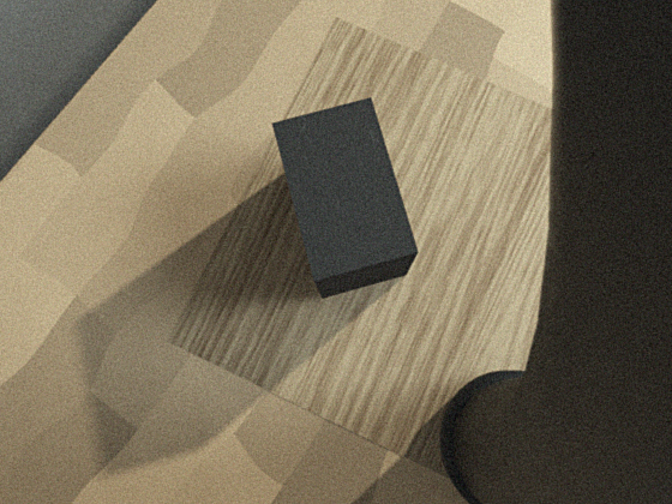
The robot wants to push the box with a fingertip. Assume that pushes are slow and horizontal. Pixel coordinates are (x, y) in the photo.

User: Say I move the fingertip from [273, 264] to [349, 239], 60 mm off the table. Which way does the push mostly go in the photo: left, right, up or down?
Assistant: right

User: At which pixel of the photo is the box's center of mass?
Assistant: [344, 205]

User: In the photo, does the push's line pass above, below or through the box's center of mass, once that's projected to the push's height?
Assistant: Below it

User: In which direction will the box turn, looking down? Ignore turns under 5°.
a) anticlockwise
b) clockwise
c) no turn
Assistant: a
